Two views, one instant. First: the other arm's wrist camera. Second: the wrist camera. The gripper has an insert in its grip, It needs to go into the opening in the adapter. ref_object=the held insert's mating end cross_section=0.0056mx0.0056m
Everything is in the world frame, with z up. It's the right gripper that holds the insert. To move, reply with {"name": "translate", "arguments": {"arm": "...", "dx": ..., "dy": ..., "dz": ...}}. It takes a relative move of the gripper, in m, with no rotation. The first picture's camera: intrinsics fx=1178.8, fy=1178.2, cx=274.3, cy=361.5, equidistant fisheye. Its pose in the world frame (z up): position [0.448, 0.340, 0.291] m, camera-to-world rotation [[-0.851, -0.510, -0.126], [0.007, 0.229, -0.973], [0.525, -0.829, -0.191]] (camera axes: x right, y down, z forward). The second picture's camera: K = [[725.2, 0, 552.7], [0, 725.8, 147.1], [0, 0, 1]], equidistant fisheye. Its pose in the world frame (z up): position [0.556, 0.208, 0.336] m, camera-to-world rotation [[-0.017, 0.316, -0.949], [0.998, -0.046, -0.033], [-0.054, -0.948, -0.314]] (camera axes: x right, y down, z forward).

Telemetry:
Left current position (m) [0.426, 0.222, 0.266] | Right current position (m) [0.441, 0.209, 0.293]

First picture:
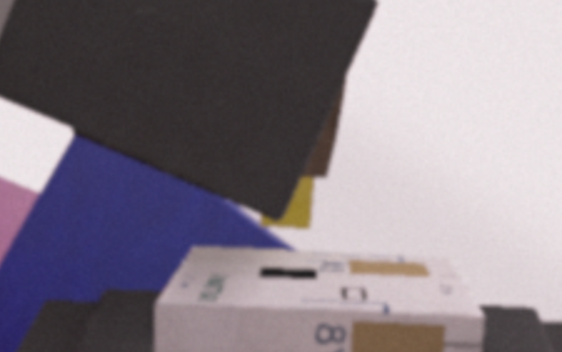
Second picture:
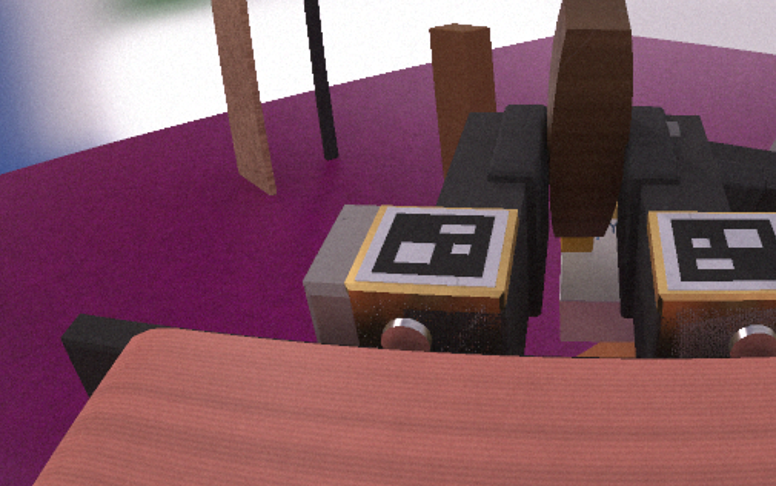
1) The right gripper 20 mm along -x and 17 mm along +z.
{"name": "translate", "arguments": {"arm": "right", "dx": -0.020, "dy": 0.000, "dz": 0.017}}
